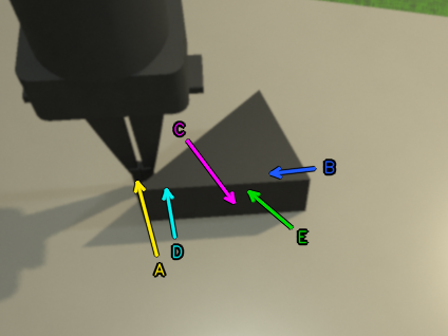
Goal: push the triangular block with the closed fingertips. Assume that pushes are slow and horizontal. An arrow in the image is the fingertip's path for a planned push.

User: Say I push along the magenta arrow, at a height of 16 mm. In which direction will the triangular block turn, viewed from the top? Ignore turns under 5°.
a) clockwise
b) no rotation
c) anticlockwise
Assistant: c
